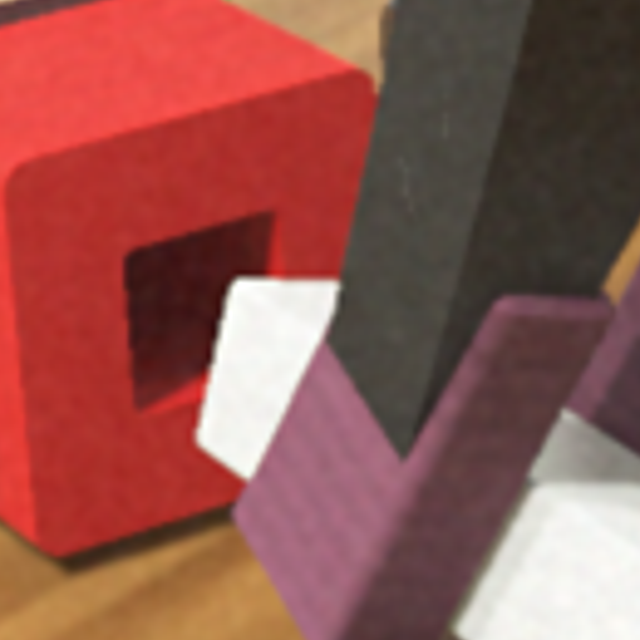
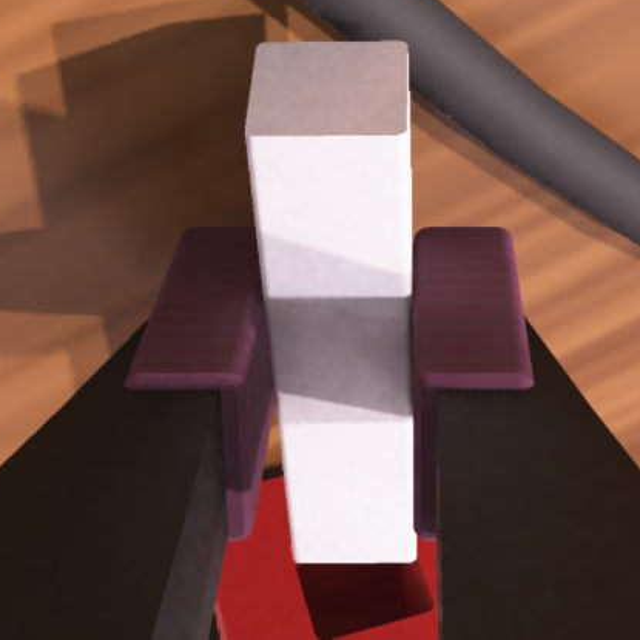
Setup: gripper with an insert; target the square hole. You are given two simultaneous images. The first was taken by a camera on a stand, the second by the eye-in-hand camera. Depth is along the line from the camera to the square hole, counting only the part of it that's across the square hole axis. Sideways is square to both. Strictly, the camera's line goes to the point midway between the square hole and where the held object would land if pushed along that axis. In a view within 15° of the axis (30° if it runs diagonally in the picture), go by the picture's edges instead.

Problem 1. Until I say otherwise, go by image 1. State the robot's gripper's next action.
Roll the insert 17 degrees counterclockwise, as seen from its rear end. Then guide it straight in.
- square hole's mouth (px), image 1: (206, 312)
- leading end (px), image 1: (289, 366)
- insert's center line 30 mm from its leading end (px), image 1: (599, 581)
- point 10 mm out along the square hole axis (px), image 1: (298, 369)
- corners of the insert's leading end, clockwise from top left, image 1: (234, 280), (381, 285), (342, 449), (196, 447)
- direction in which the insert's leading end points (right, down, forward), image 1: [-0.48, -0.39, 0.78]
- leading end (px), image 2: (356, 512)
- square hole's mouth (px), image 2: (360, 575)
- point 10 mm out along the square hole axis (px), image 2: (356, 506)
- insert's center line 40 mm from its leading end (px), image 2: (331, 122)
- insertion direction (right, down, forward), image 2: [0.01, 0.72, 0.70]
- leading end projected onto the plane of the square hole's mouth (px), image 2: (360, 573)
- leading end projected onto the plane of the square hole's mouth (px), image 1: (206, 315)
